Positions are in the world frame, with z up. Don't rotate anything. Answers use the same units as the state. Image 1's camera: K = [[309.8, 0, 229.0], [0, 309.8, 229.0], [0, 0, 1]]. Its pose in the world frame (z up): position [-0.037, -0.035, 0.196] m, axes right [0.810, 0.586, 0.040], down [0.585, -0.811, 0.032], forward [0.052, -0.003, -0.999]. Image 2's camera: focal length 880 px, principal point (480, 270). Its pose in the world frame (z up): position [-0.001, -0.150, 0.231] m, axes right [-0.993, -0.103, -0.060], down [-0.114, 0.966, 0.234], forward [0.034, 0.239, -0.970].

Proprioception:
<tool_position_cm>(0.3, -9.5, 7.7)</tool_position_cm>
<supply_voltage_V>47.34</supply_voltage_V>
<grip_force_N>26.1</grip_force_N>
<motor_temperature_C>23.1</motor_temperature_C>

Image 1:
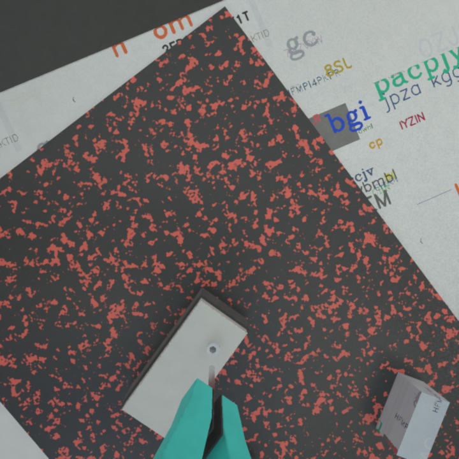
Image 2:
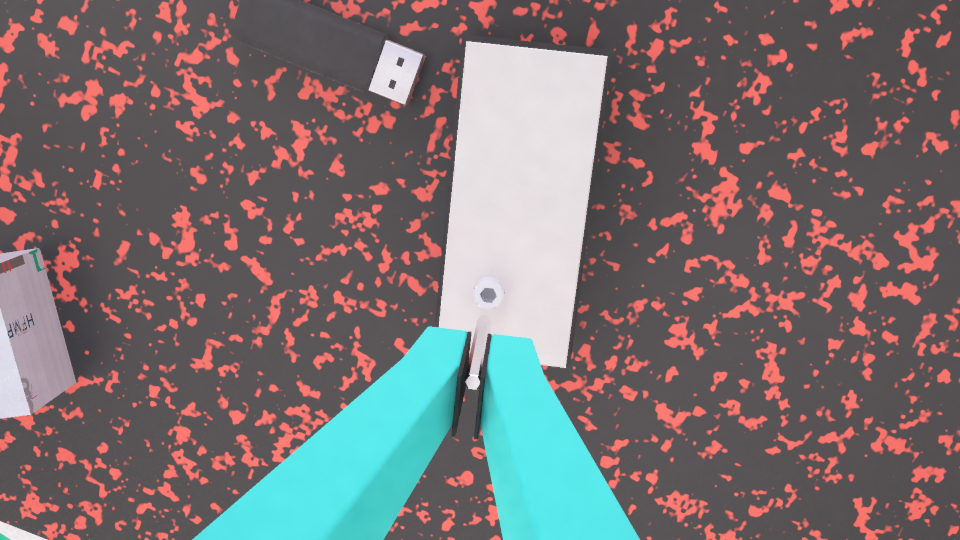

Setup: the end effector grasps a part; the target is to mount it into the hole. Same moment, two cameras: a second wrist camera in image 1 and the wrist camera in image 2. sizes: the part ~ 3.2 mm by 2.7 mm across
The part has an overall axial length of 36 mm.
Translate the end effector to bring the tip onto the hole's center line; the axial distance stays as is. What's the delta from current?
(0.0, 0.0, 0.0)
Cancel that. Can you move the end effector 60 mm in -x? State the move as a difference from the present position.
(-6.0, 0.0, 0.0)
